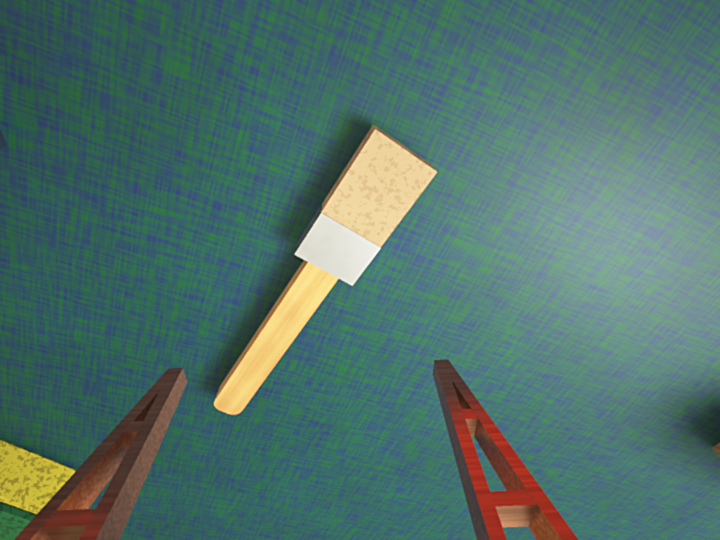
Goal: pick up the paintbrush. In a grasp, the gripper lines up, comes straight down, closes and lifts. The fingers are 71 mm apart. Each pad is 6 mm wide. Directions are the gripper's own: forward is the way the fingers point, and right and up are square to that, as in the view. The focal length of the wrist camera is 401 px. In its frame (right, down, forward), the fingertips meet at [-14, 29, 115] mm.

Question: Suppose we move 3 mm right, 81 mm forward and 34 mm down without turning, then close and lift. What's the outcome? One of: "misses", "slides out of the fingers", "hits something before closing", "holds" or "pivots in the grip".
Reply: misses
